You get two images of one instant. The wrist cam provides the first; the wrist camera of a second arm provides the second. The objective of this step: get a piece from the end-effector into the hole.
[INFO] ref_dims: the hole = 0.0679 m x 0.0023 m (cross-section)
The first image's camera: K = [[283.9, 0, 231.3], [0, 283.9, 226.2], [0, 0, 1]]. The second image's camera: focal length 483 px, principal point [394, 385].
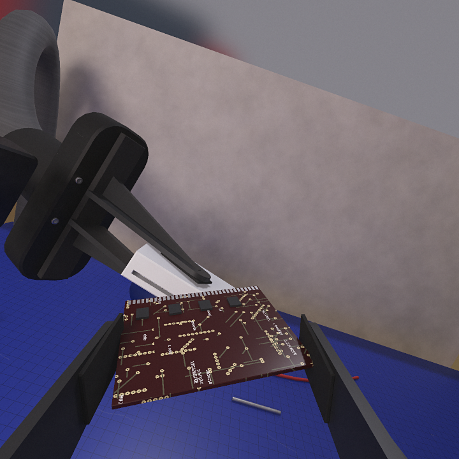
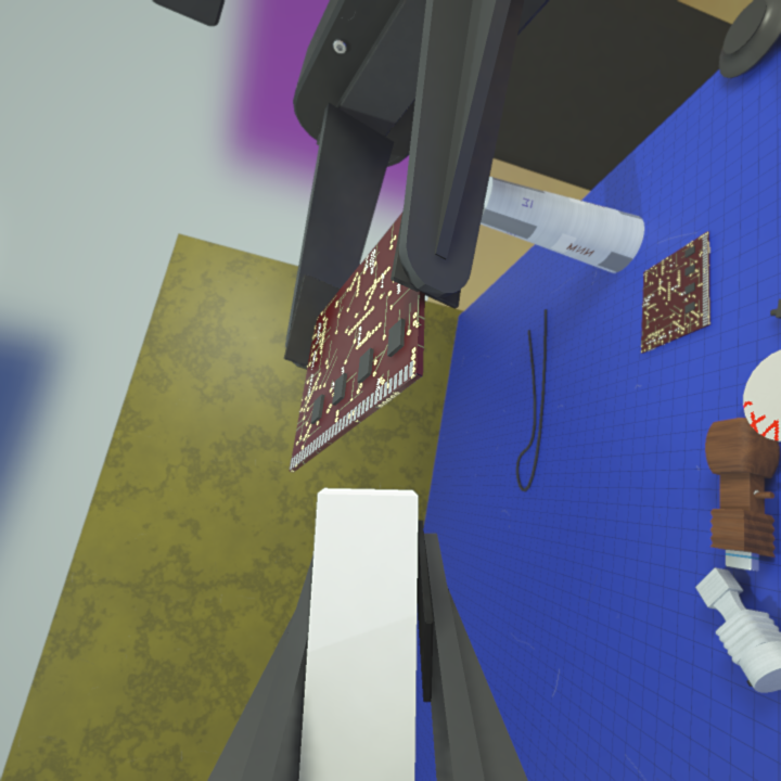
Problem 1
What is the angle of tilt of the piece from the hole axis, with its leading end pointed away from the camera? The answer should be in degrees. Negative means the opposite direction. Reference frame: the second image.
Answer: -16
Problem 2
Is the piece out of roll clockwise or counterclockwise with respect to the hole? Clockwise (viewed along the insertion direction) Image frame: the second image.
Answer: Counterclockwise
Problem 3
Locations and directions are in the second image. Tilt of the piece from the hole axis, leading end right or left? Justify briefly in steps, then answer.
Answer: Leading end at [342, 433]
50 mm back along its center line: [360, 285]
If it were straight, that would be at [352, 255]
The difference has a component of 7.5 px right
At about 3.45 px/mm, that's 7.5 / 3.45 = 2.2 mm
Its tail end leans asin(2.2 / 50) = 3° that way, so its leading end points left
Answer: Left
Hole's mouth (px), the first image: [184, 303]
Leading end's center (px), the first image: [195, 294]
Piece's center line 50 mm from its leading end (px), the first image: [218, 364]
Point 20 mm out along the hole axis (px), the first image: [179, 319]
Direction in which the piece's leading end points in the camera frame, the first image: [-0.28, -0.27, 0.92]
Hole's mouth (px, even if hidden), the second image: [395, 500]
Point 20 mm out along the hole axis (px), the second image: [397, 418]
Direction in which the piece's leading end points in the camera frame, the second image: [-0.05, 0.85, -0.52]
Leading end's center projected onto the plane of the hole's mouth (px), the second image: [338, 499]
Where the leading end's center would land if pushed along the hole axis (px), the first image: [197, 284]
